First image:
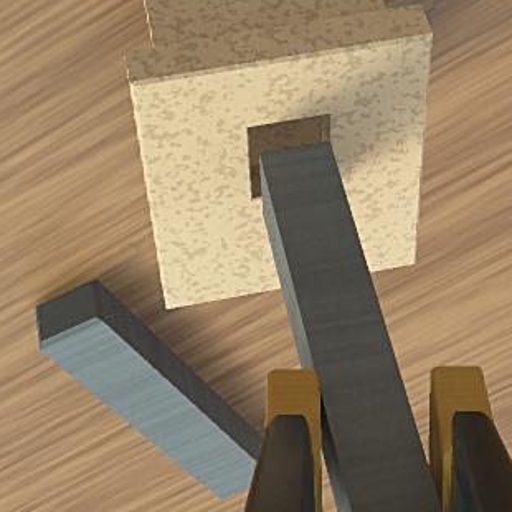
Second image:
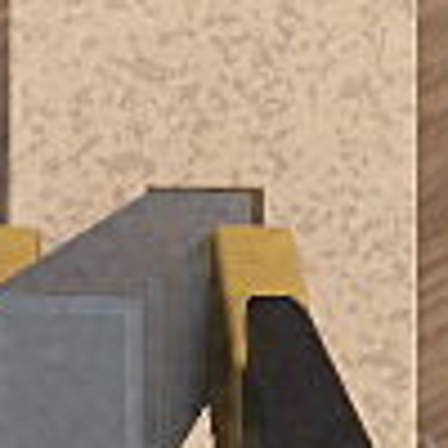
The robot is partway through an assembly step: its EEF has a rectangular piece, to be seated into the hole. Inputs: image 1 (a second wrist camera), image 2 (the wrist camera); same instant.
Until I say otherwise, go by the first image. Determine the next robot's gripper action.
Move the rectangular piece 0.7 mm toward the viewer. Then push it straight in.

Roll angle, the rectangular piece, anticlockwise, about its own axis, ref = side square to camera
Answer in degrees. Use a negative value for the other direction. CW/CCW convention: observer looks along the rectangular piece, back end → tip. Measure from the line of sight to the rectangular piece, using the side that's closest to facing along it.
-9
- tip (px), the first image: [294, 174]
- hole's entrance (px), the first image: [291, 158]
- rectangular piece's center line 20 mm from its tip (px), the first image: [331, 308]
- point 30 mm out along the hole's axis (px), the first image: [348, 365]
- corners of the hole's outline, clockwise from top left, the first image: [247, 128], [331, 114], [331, 186], [253, 199]
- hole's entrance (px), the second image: [202, 265]
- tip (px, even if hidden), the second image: [200, 259]
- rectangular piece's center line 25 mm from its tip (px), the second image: [161, 300]
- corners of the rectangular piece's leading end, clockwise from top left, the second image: [159, 199], [242, 200], [241, 320], [159, 318]
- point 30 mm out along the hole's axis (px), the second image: [155, 316]
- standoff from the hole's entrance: 2.0 mm
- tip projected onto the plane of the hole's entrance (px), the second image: [203, 256]
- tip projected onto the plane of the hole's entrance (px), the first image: [291, 162]
